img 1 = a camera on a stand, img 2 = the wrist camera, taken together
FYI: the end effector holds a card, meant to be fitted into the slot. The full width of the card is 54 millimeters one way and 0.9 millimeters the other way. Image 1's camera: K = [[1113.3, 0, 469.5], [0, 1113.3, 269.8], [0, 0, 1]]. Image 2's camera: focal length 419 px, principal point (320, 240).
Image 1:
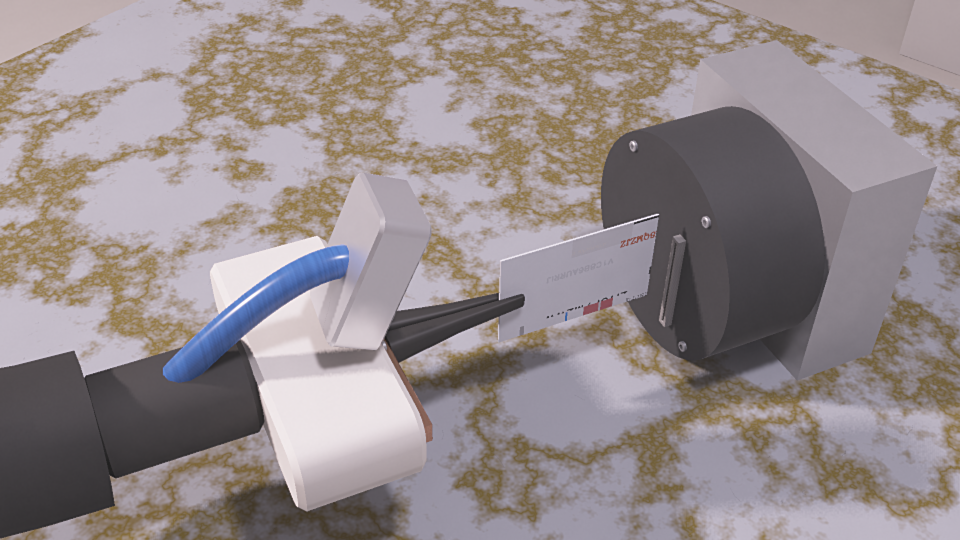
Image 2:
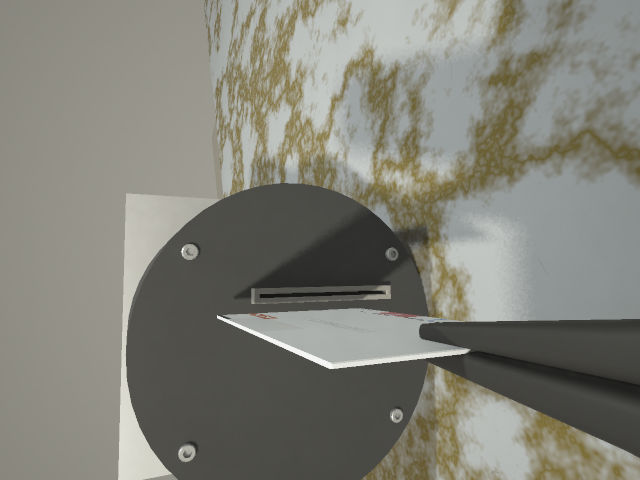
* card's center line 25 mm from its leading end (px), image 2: (323, 318)
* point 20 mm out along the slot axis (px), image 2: (352, 296)
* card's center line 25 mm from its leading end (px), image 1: (609, 268)
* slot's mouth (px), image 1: (668, 283)
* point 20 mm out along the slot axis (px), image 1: (634, 294)
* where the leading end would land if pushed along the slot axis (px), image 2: (285, 311)
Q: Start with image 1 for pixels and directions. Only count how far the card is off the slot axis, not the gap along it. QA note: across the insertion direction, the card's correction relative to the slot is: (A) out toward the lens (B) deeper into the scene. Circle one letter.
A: B
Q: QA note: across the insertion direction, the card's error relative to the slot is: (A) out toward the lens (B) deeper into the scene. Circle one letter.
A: A
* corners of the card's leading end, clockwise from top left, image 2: (221, 315), (356, 308), (357, 310), (221, 317)
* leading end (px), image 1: (652, 255)
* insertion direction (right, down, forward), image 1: [0.91, -0.27, 0.31]
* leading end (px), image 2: (293, 312)
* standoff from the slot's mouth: 8.4 mm
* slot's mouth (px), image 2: (327, 294)
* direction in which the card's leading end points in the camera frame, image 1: [0.91, -0.27, 0.31]
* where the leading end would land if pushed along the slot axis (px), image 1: (666, 251)
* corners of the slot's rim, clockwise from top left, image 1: (674, 243), (675, 245), (663, 320), (661, 319)
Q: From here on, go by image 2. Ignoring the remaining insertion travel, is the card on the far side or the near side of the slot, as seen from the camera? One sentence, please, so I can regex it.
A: It is on the near side.
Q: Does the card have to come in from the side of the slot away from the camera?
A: No
